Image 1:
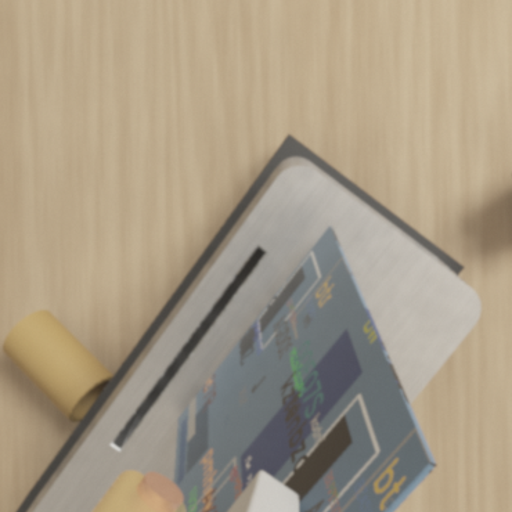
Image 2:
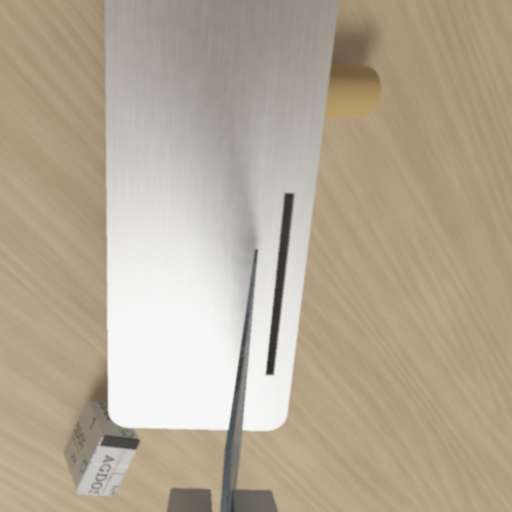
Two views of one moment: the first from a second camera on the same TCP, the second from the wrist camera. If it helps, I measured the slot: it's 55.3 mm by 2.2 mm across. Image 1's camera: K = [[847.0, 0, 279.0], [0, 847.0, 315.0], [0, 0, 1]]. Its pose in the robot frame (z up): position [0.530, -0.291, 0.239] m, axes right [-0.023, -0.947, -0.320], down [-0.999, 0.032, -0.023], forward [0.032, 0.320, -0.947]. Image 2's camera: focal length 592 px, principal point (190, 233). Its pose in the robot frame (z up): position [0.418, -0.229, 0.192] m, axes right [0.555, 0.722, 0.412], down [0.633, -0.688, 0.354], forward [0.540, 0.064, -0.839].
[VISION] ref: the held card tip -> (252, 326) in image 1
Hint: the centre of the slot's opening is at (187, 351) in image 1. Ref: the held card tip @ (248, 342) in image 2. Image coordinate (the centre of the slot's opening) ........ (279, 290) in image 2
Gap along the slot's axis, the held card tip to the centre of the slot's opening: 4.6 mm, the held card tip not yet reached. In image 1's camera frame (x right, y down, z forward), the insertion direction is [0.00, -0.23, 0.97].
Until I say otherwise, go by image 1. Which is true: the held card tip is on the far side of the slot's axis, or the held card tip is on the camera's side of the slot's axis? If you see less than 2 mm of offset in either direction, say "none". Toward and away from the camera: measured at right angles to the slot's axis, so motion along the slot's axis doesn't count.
camera's side
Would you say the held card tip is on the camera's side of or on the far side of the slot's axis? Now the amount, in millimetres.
10.3 mm to the camera's side
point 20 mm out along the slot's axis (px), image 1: (176, 378)
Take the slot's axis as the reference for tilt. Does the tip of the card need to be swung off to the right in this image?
Yes.
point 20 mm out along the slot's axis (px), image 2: (291, 328)
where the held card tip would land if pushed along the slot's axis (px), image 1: (253, 321)
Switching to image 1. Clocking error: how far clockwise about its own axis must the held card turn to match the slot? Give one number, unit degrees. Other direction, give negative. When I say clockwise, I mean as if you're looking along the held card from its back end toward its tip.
0
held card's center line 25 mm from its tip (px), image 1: (258, 382)
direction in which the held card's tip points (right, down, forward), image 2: [0.15, -0.27, 0.95]
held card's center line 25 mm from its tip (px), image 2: (243, 389)
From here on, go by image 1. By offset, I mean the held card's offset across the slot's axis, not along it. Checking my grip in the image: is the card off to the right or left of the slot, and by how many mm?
Right, 12.1 mm
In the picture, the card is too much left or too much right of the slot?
Too much right
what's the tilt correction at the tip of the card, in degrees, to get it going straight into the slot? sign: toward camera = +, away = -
-9°
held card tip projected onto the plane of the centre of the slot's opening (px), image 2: (247, 333)
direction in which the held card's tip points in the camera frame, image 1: [-0.07, -0.40, 0.91]
